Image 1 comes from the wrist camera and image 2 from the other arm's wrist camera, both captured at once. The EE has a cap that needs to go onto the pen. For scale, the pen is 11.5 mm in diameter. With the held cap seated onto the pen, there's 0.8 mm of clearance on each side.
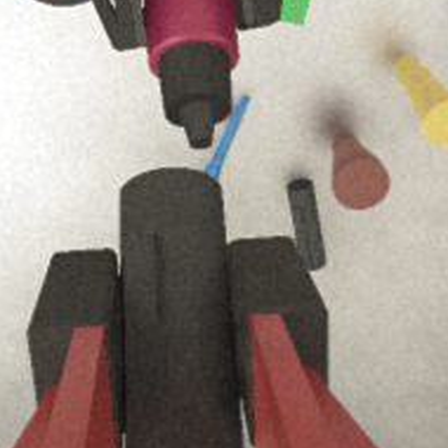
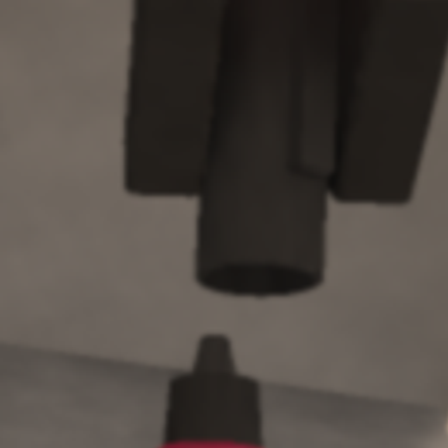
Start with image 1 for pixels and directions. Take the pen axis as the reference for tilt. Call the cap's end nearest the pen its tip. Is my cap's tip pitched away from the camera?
Yes.
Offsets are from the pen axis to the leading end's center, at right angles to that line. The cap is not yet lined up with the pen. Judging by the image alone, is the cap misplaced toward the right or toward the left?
Toward the left
